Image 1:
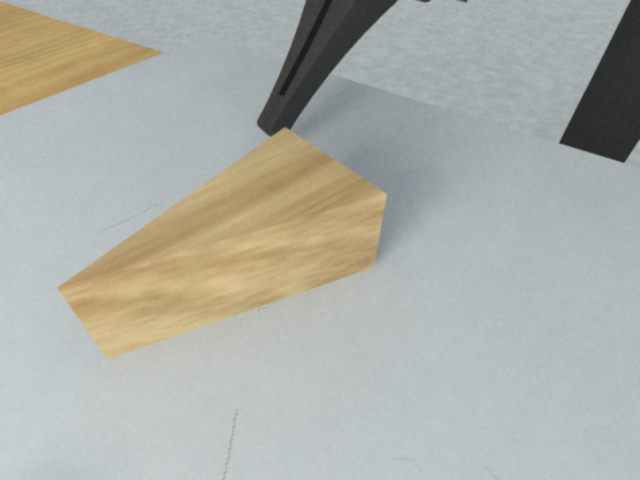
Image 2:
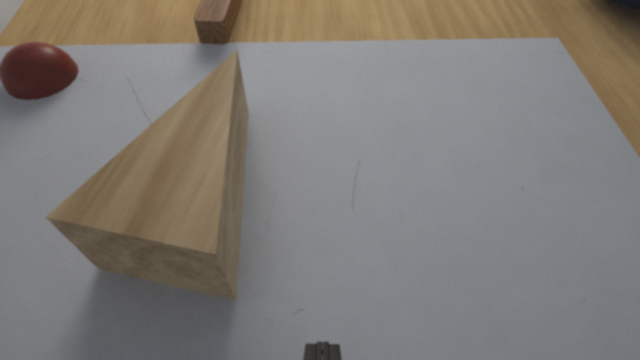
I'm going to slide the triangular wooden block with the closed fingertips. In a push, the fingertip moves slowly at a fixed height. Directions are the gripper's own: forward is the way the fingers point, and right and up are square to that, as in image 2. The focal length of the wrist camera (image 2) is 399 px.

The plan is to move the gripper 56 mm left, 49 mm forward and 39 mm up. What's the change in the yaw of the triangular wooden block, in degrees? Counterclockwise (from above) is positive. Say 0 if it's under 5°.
-19

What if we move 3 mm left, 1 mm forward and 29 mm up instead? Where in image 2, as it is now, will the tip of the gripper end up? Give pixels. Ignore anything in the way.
(313, 283)
